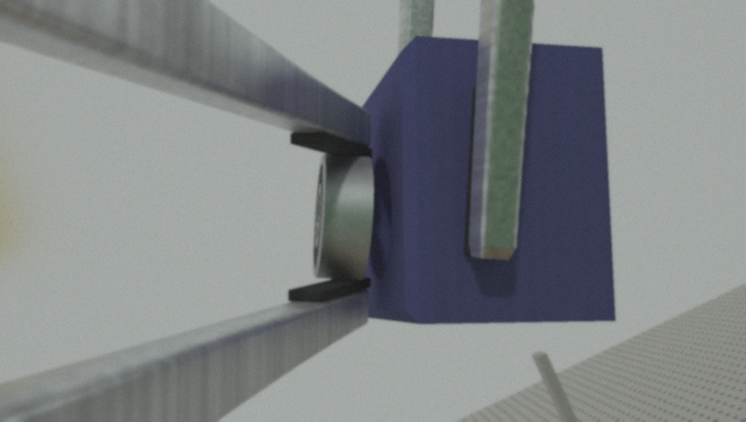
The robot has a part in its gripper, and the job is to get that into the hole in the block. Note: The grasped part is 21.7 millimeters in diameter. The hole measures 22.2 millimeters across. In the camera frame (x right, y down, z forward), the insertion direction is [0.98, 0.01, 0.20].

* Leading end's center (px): (364, 218)
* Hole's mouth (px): (377, 218)
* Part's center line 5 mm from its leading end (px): (336, 216)
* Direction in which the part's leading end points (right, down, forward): [0.99, 0.07, 0.13]
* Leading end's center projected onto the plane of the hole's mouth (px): (383, 218)
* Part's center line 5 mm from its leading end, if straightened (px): (336, 218)

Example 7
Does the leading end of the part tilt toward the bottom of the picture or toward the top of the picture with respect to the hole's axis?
Down

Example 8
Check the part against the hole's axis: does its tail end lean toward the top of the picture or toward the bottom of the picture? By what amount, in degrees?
Up, 3°

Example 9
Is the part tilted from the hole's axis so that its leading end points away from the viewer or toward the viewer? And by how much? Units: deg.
Toward, 4°

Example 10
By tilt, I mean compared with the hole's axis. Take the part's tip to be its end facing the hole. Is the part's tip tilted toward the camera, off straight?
Yes.

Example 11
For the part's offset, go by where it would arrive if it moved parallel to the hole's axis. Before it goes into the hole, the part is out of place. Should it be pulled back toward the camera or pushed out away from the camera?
Pushed out

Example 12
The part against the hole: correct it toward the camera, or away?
away
